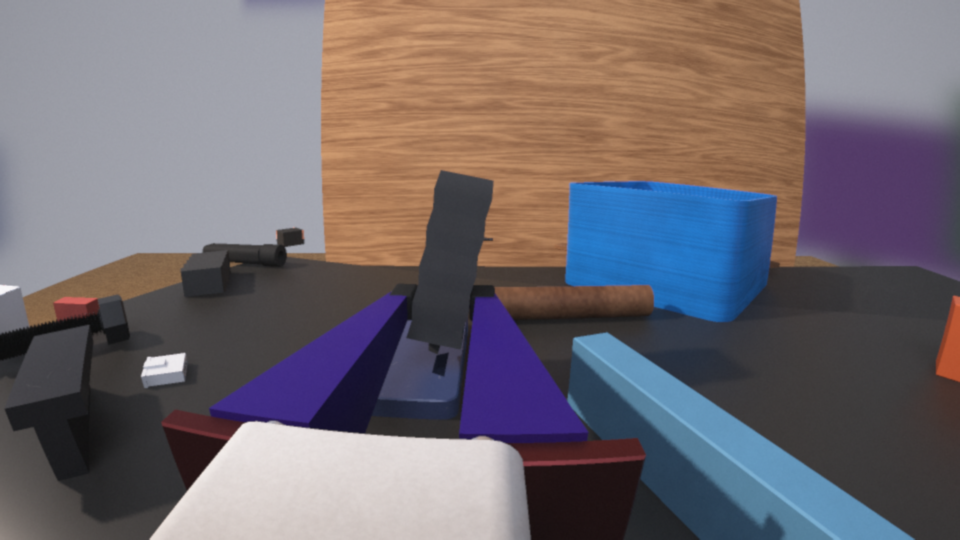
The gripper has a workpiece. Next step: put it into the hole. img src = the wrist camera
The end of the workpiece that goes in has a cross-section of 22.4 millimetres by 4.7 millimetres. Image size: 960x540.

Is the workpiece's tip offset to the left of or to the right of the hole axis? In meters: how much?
left, 0.002 m
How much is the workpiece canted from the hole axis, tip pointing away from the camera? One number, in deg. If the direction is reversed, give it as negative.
-5
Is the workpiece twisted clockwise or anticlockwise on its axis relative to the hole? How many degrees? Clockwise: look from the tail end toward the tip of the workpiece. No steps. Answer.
0°
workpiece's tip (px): [435, 346]
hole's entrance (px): [440, 363]
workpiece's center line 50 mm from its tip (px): [458, 229]
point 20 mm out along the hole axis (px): [439, 320]
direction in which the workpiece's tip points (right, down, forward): [-0.20, 0.97, 0.12]
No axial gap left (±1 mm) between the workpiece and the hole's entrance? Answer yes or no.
no
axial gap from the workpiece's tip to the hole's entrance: 0.008 m
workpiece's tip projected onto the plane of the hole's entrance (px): [435, 363]
